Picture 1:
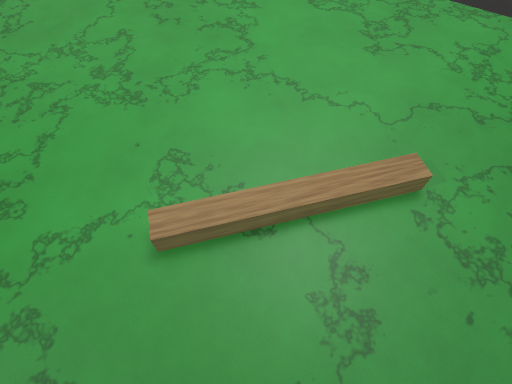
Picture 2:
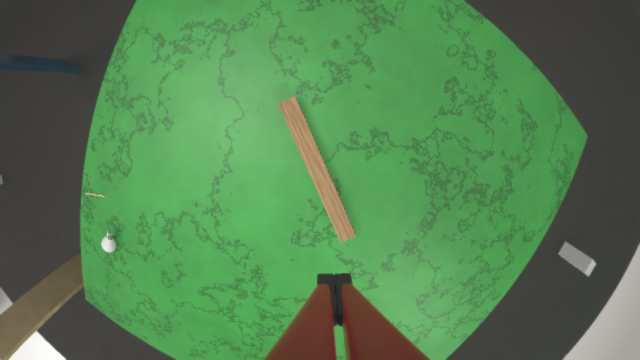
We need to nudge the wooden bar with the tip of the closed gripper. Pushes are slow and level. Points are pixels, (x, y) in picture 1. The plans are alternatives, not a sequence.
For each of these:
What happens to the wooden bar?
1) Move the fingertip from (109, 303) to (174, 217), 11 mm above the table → It slides, and turns clockwise by about 10° (seen from above).
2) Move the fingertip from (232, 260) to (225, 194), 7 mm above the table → It slides, and turns clockwise by about 20° (seen from above).
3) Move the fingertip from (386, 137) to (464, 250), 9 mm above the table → It slides, and turns clockwise by about 35° (seen from above).
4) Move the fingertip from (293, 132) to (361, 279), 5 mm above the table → It slides, and turns clockwise by about 45° (seen from above).
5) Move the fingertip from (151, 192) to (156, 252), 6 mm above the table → It slides, and turns counterclockwise by about 15° (seen from above).
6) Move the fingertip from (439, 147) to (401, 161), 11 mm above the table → It slides along with almost no turn.
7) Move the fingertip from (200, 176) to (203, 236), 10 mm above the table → It slides, and turns counterclockwise by about 20° (seen from above).
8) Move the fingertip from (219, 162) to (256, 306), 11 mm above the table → It slides, and turns counterclockwise by about 40° (seen from above).
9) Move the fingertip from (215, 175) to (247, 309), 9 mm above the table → It slides, and turns counterclockwise by about 40° (seen from above).
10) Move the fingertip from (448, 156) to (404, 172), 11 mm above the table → It slides along with almost no turn.
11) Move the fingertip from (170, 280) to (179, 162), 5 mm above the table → It slides, and turns clockwise by about 35° (seen from above).
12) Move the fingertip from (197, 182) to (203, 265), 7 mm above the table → It slides, and turns counterclockwise by about 25° (seen from above).
